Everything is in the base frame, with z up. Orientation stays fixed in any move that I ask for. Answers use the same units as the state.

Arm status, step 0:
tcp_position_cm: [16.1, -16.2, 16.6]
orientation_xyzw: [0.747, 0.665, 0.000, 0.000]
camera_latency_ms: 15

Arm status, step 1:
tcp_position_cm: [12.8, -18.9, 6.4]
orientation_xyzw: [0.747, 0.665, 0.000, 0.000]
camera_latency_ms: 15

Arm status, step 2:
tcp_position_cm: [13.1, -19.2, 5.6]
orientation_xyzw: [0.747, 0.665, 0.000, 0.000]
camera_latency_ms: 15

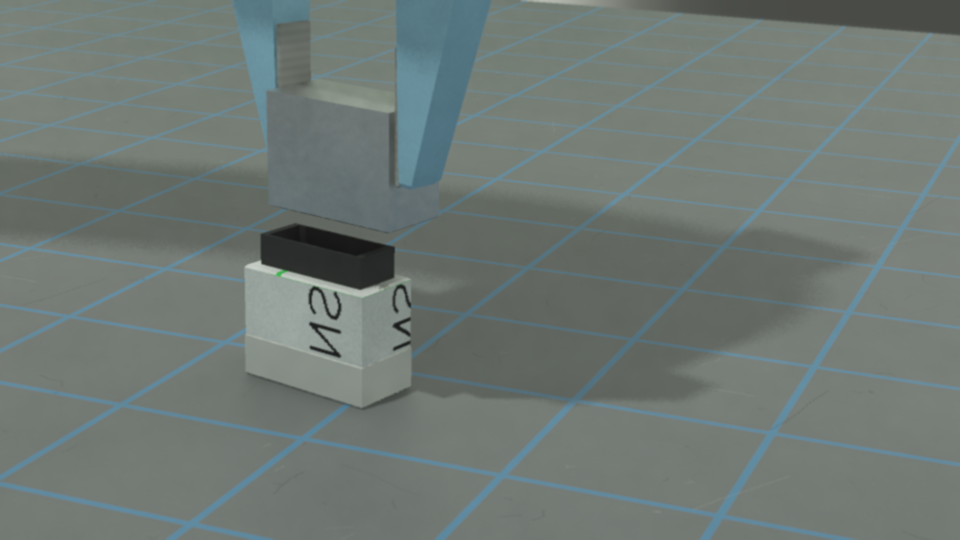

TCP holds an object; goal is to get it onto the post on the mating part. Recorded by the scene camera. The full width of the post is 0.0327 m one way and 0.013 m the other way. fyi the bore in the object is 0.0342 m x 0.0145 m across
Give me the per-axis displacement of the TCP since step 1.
[0.3, -0.3, -0.8]
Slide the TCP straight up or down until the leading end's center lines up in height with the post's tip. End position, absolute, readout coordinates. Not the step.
[13.1, -19.2, 4.8]
